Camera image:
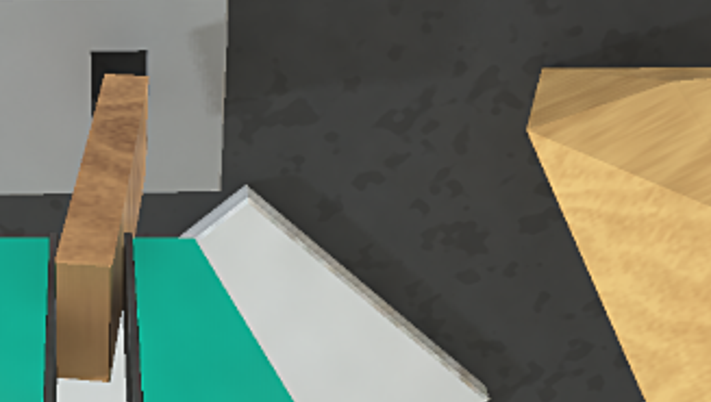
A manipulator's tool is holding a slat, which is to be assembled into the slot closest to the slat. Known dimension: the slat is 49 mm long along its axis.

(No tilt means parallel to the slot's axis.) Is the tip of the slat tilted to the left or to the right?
The tip is tilted to the right.
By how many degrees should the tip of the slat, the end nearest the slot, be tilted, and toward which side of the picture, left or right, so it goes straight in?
7° to the left
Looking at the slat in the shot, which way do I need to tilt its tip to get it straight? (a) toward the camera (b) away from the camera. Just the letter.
a
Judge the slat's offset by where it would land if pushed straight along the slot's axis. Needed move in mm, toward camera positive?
-1.0 mm
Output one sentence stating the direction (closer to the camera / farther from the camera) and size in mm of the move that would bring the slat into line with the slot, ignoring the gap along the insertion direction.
Move it 1.0 mm farther from the camera.
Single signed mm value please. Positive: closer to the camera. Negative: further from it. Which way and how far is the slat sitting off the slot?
1.0
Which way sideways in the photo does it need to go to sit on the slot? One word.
left
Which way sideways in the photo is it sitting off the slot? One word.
right
